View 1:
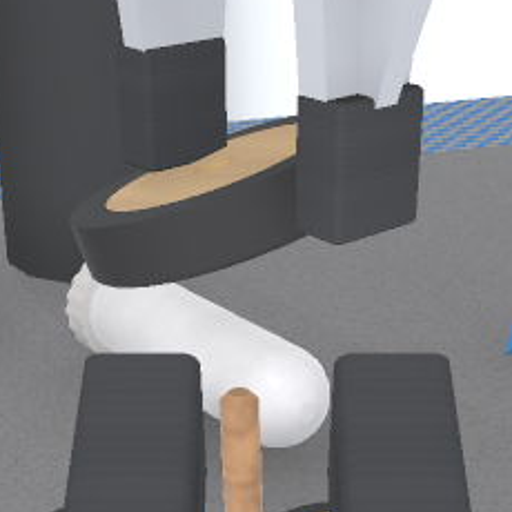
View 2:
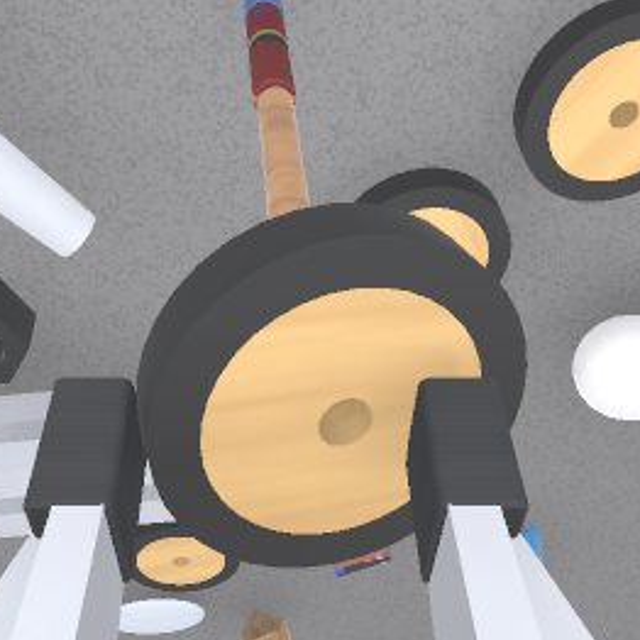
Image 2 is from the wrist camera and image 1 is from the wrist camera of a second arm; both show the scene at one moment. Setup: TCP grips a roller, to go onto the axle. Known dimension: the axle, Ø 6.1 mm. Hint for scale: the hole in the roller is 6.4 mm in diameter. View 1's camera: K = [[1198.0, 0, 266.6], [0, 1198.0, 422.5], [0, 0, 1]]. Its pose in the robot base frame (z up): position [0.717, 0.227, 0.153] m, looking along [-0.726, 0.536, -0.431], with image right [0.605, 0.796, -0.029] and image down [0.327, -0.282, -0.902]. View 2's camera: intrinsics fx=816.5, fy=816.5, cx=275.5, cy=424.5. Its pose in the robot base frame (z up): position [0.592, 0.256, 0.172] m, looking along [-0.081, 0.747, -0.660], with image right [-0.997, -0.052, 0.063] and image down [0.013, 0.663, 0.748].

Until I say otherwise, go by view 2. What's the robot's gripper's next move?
Swing the roller's rear end 13.8° to the left and 10.4° away from the viewer, pivoting on its leading end. Move the roller 1.1 mm to the left and 1.8 mm toward the viewer. Then push it straight on.
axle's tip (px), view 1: [238, 391]
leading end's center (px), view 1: [235, 225]
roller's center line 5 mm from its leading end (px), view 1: [223, 192]
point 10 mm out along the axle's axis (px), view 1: [236, 330]
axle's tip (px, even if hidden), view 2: [292, 240]
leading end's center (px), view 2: [319, 379]
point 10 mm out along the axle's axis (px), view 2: [298, 286]
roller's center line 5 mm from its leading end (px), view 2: [333, 402]
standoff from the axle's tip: 25.4 mm
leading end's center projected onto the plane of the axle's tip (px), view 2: [301, 249]
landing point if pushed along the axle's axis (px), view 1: [241, 386]
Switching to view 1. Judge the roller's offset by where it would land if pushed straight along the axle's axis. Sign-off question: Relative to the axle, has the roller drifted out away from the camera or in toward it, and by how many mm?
Out away from the camera, 2.0 mm
